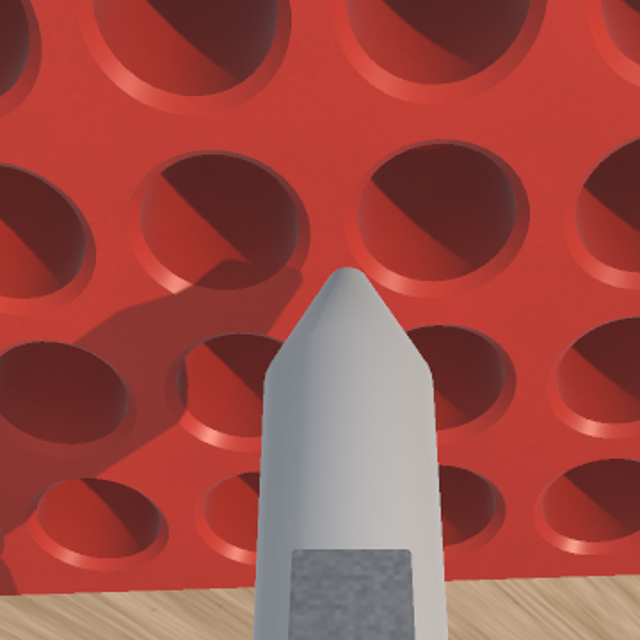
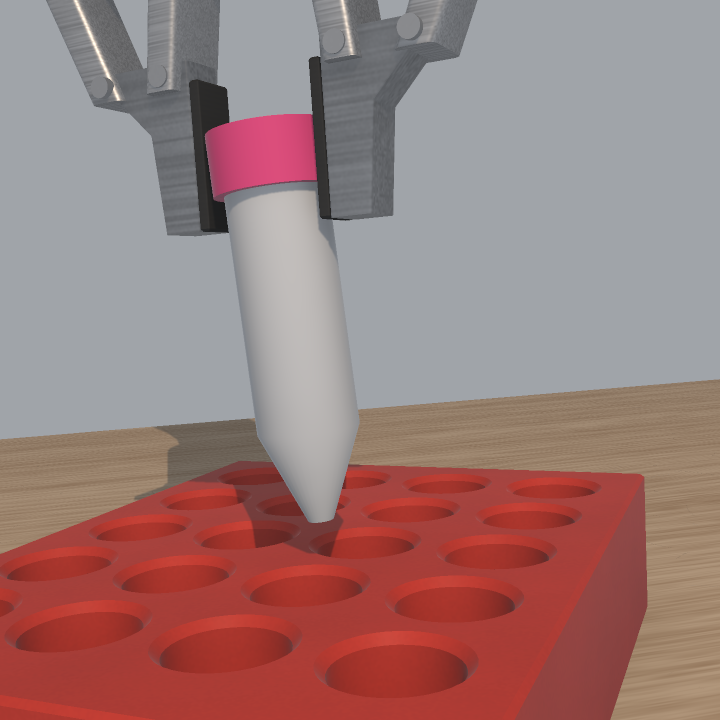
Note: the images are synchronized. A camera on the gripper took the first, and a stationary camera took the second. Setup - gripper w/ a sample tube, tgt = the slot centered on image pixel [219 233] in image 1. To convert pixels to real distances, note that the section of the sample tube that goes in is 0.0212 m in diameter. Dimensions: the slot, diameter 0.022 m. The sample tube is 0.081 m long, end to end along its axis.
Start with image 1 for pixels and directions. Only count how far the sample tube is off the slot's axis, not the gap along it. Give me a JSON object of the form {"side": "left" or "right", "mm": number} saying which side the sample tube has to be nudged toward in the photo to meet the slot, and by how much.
{"side": "left", "mm": 17.8}
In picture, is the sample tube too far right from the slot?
Yes
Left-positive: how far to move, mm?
17.8 mm
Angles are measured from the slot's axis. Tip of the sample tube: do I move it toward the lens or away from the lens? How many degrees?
Away from the lens, 5°
